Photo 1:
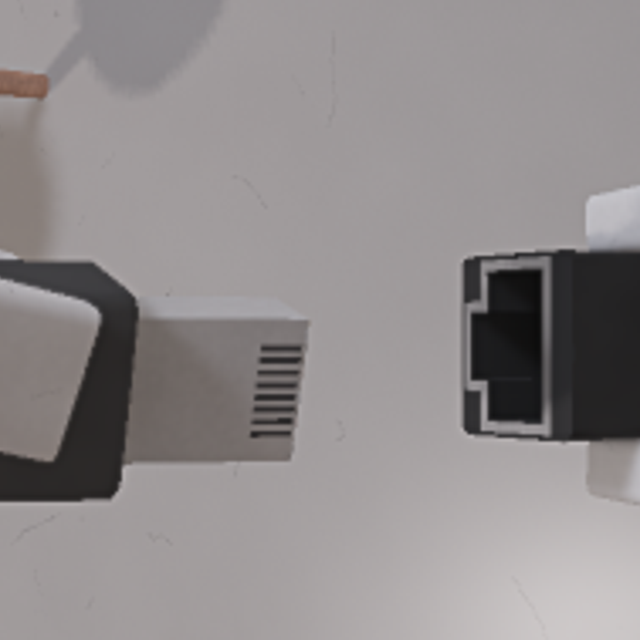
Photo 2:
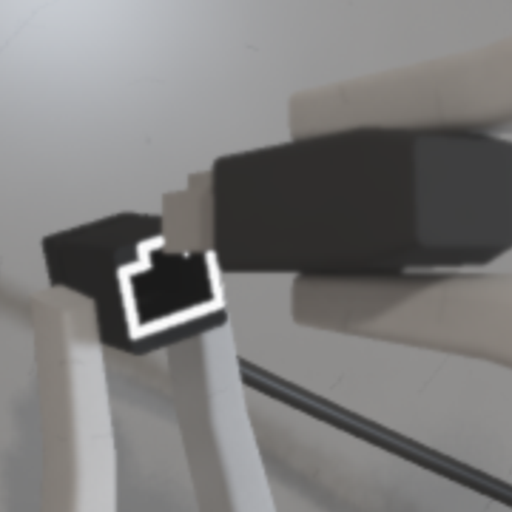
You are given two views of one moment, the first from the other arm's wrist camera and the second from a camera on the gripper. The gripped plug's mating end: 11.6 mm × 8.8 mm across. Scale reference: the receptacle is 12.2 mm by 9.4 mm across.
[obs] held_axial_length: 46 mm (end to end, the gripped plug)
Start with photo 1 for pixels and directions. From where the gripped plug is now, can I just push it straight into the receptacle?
No. Tilt the gripped plug's tail end 6.8° to the near side, pivoting on its tip. Twist it 16.4° counterclockwise, as seen from its tail end. Move the gripped plug 2.4 mm toward the top of the picture and 10.0 mm to the near side. Then slide it straight in.
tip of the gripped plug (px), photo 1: x=285, y=378
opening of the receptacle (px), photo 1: x=515, y=346
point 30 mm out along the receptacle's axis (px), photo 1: x=186, y=346
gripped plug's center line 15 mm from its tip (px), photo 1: x=108, y=378
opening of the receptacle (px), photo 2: x=172, y=287
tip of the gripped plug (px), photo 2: x=205, y=224
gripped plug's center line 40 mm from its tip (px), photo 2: x=426, y=197
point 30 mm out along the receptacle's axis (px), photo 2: x=309, y=316
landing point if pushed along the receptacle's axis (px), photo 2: x=140, y=216
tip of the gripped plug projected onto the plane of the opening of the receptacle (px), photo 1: x=441, y=376
